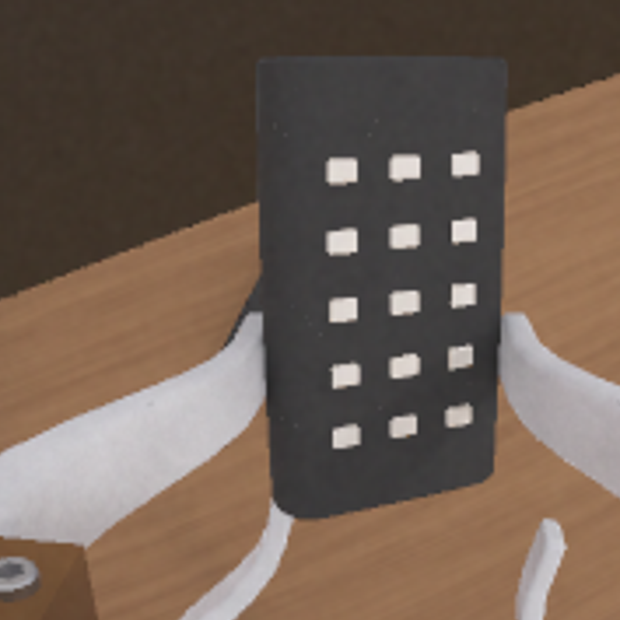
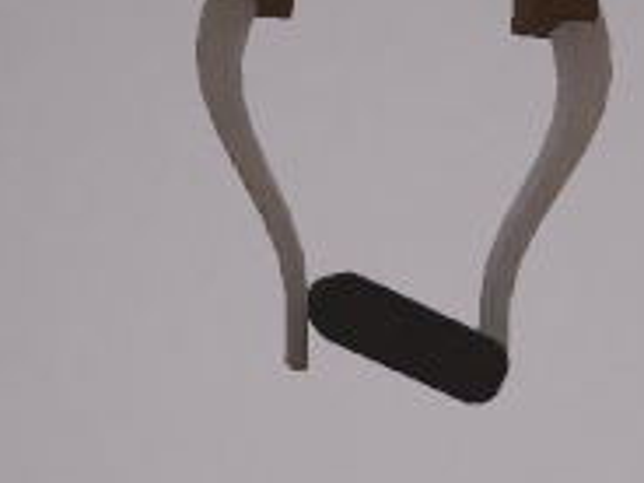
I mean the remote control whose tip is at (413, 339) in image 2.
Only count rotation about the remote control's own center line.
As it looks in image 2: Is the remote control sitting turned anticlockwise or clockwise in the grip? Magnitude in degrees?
Clockwise, 24 degrees
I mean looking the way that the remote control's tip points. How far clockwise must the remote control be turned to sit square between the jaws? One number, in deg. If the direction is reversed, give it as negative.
24
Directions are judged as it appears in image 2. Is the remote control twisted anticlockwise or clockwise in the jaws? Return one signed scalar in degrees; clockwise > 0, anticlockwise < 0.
24
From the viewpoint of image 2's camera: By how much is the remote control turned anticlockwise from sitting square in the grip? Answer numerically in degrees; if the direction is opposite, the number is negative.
-24
